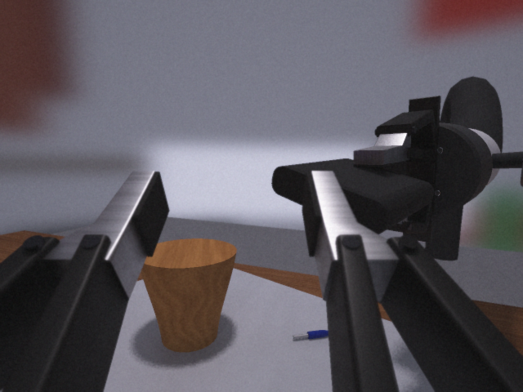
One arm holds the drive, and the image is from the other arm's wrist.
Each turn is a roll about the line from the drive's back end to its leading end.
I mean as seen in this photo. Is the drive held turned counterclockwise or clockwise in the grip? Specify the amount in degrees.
clockwise, 15°
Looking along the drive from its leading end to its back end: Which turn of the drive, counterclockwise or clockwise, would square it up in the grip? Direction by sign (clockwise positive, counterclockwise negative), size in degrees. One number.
-15
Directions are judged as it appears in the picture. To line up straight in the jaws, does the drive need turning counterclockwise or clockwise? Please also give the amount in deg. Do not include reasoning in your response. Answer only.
counterclockwise, 15°
